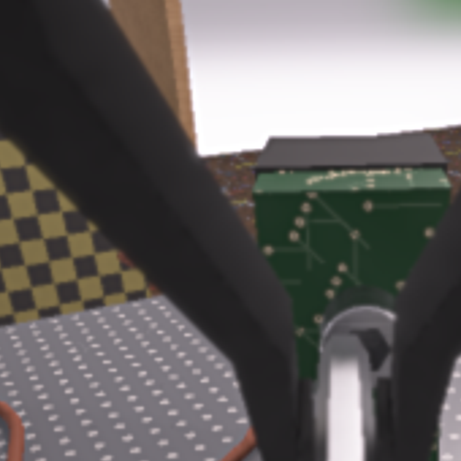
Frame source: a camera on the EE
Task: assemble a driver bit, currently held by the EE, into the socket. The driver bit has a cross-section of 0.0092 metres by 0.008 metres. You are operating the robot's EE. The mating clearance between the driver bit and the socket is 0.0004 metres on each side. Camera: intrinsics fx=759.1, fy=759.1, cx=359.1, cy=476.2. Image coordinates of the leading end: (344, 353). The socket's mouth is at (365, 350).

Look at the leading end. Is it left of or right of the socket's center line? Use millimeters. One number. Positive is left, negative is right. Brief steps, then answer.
Leading end at (344, 353), socket at (365, 350)
Gap along the axis ≈ 1.6 mm
Pushed straight in, it lands at (344, 350)
Its miss has a component of 21.3 px left
Scale that way ≈ 5.26 px/mm
Offset = 21.3 / 5.26 = 4.0 mm
=> 4.0
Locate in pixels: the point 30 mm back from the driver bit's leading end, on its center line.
(345, 433)
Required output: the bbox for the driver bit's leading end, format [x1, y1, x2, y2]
[324, 336, 363, 370]
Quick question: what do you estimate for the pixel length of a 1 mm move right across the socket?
5.3
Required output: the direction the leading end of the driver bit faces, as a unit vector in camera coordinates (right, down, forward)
[-0.02, -0.55, 0.84]
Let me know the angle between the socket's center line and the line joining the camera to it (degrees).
24°
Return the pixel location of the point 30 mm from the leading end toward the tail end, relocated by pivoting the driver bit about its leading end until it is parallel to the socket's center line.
(345, 433)
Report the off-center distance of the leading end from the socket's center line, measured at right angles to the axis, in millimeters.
4.0 mm
